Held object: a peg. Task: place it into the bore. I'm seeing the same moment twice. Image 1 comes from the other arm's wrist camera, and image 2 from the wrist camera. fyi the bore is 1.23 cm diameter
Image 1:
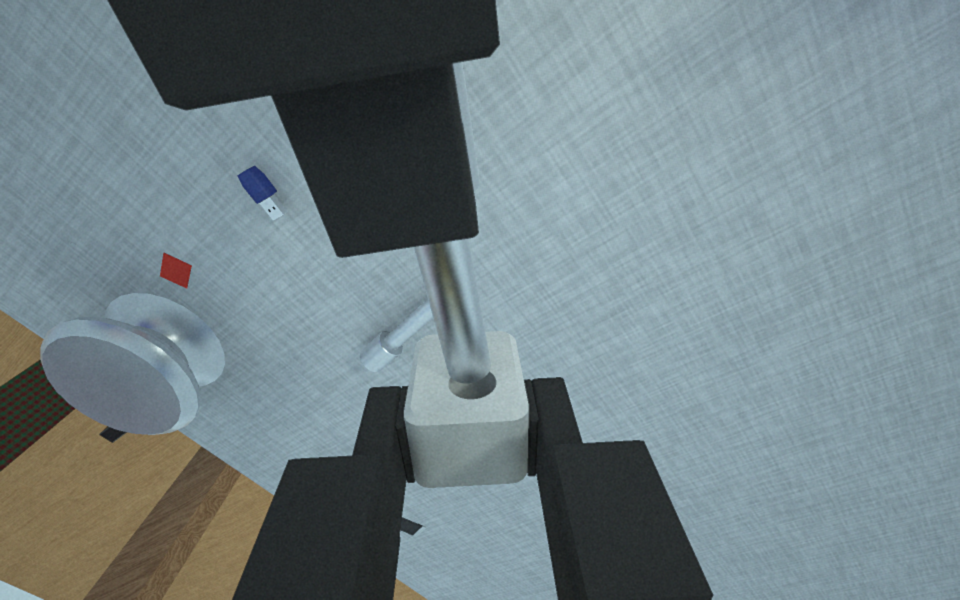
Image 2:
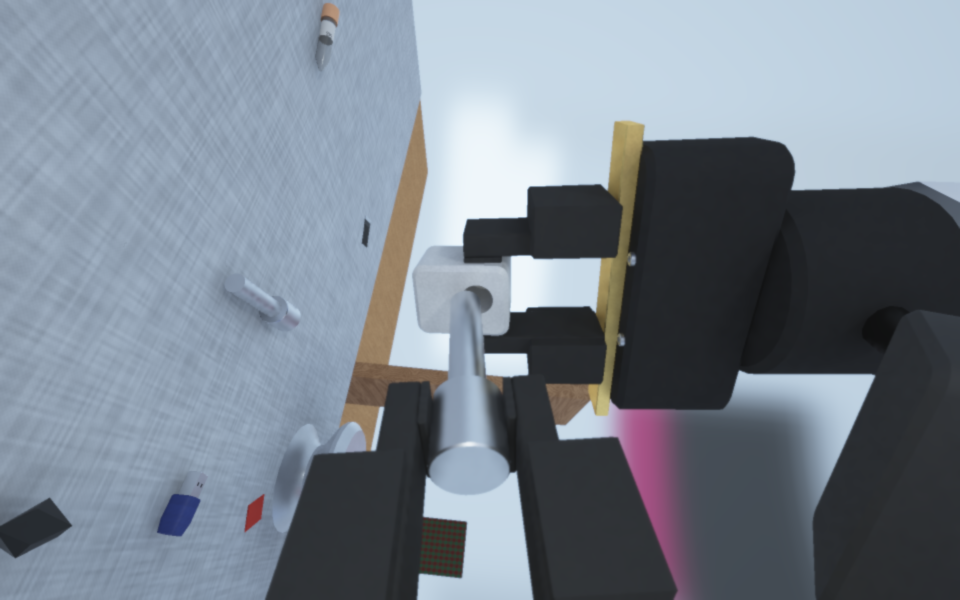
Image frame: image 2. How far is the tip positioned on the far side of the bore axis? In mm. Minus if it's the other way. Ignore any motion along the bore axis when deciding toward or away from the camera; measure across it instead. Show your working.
Image 2: tip at (465, 303), bore at (476, 299)
Image 1: tip at (469, 366), bore at (472, 382)
Let g be the gap along the axis, d the offset away from image 2's camera, and s the offset to the right in image 2
s ≈ -3.8 mm
In image 2 it looks 2.4 mm out along the axis: 0.47 g + 0.88 d + 0.02 s = 2.4
In image 1 it looks 4.2 mm out along the axis: 0.77 g + 0.2 d - 0.61 s = 4.2
Solving: g = 2.0 mm, d = 1.8 mm
Answer: 1.8
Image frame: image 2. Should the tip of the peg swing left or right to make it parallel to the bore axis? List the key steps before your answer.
Tip at (465, 303)
50 mm back along its center line: (467, 403)
If it were straight, that would be at (438, 388)
The difference has a component of 32.1 px right
At about 3.63 px/mm, that's 32.1 / 3.63 = 8.8 mm
Its back end leans asin(8.8 / 50) = 10° that way, so its tip points left
Answer: Right
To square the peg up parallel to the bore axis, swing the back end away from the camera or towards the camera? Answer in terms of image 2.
Towards
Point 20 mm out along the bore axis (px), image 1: (468, 315)
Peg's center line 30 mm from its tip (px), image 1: (447, 272)
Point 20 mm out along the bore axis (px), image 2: (469, 326)
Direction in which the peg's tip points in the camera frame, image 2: [-0.03, -0.53, 0.85]
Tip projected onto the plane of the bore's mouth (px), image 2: (466, 301)
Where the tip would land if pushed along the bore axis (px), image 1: (469, 372)
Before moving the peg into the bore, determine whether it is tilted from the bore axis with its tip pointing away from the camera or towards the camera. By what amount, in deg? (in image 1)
Away, 9 degrees
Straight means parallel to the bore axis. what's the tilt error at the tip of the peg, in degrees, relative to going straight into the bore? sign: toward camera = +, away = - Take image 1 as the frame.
-9°
